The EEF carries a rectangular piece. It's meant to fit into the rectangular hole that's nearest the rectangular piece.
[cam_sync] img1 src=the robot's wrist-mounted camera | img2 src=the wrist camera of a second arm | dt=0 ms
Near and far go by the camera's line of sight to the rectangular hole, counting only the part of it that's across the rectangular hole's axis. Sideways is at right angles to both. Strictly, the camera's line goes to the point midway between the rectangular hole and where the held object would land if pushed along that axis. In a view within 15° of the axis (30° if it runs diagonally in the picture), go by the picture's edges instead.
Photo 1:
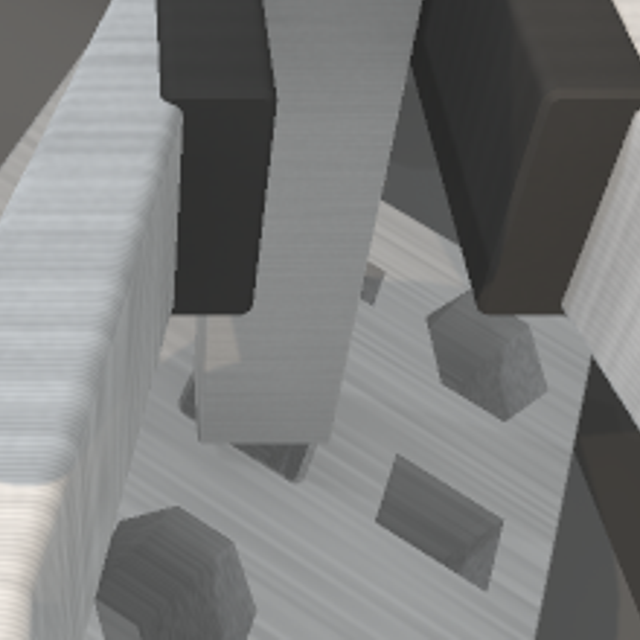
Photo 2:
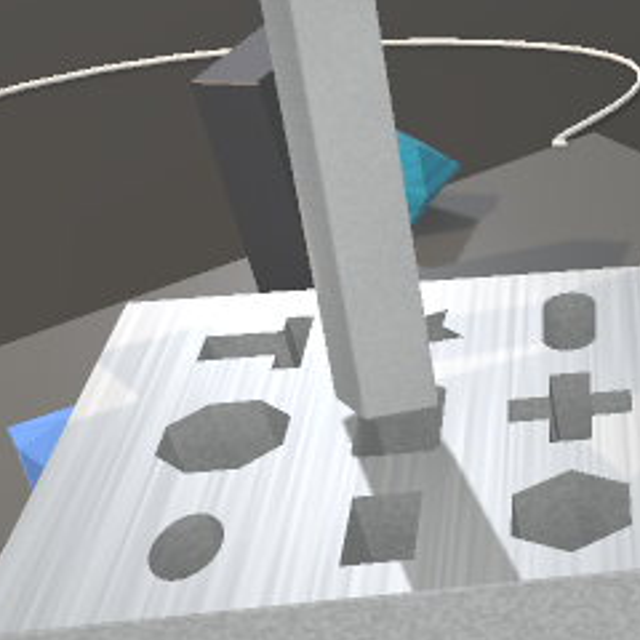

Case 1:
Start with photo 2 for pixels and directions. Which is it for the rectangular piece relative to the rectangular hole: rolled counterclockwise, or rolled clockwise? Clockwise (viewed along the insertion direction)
Counterclockwise

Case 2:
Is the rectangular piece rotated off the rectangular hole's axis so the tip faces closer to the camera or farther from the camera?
Closer

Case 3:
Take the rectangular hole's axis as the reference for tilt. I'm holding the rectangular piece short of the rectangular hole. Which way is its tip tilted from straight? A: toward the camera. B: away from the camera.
A
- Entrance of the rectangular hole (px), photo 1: (255, 404)
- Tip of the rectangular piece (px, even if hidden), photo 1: (259, 404)
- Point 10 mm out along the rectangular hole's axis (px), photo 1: (281, 377)
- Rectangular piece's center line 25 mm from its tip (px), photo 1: (273, 299)
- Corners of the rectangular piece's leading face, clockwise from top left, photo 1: (198, 369), (313, 369), (323, 441), (202, 441)
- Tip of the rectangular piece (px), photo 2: (387, 405)
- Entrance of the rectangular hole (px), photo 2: (399, 420)
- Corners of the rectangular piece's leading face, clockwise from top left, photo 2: (341, 401), (403, 390), (434, 409), (369, 421)
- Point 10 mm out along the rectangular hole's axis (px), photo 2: (387, 371)
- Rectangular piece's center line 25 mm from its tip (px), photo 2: (361, 258)
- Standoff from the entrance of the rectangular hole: 3.2 mm
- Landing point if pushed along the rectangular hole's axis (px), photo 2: (391, 420)
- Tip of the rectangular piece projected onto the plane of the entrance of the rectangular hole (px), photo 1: (251, 413)
